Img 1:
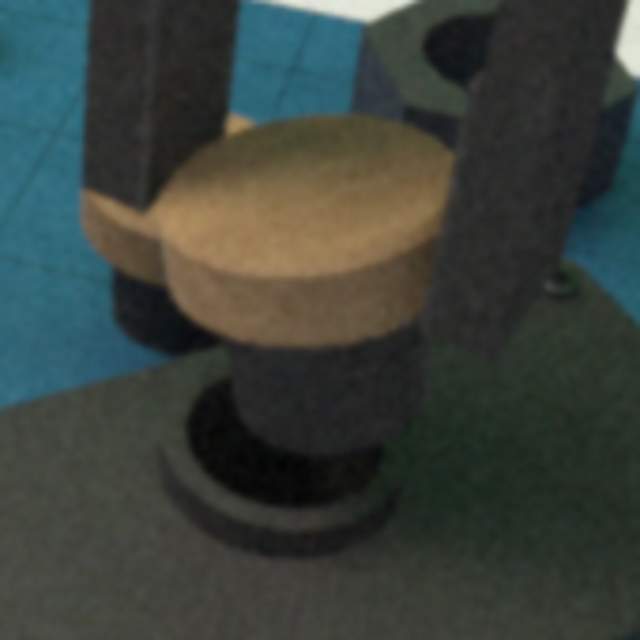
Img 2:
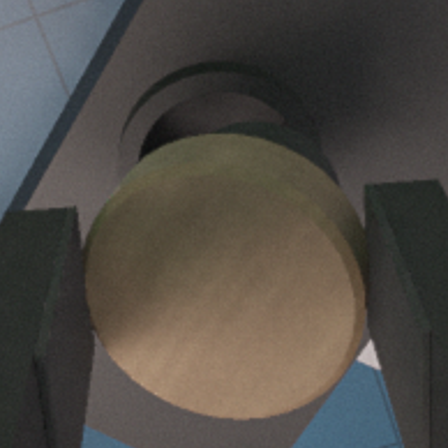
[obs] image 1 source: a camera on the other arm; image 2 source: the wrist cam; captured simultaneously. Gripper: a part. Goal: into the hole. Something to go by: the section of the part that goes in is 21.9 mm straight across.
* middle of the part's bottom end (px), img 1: [332, 392]
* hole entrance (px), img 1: [284, 434]
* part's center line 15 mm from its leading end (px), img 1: [318, 275]
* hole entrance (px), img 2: [220, 170]
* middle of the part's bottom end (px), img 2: [260, 196]
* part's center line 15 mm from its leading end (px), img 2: [236, 251]
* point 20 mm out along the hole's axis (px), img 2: [226, 238]
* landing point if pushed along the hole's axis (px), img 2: [255, 167]
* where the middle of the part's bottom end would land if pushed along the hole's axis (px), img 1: [322, 452]
